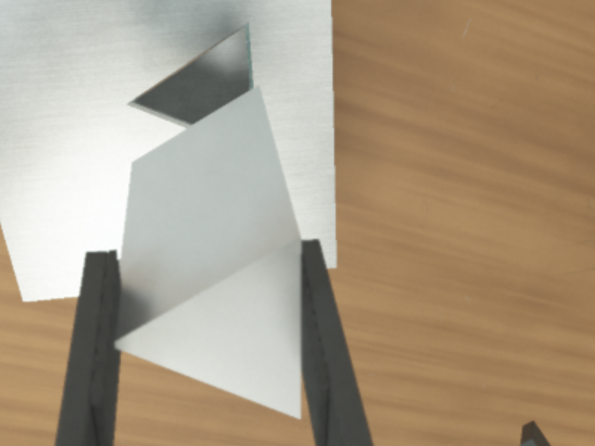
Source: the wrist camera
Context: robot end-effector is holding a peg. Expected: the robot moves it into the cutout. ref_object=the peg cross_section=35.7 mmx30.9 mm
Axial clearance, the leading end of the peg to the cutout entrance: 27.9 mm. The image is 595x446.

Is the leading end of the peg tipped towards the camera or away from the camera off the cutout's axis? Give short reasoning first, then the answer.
If it were straight, the peg would be seen about 30° from end-on
It's seen about 22° from end-on
Its tail end leans 30 - 22 = 8° towards the camera, so its leading end points away from the camera
Answer: Away
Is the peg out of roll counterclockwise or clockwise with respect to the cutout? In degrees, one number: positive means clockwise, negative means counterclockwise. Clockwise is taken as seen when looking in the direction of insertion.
4
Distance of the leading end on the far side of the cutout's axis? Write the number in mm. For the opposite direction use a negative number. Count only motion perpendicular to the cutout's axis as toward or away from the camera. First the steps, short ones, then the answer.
Leading end at (218, 158), cutout at (211, 96)
Gap along the axis ≈ 27.9 mm
Pushed straight in, it lands at (212, 106)
Its miss has a component of 9.6 px away from the camera
Scale that way ≈ 3.44 px/mm
Offset = 9.6 / 3.44 = 2.8 mm
Answer: 2.8
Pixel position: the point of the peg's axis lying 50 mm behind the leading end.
(228, 255)
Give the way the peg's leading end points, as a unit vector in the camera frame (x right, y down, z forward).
[-0.13, -0.47, 0.88]
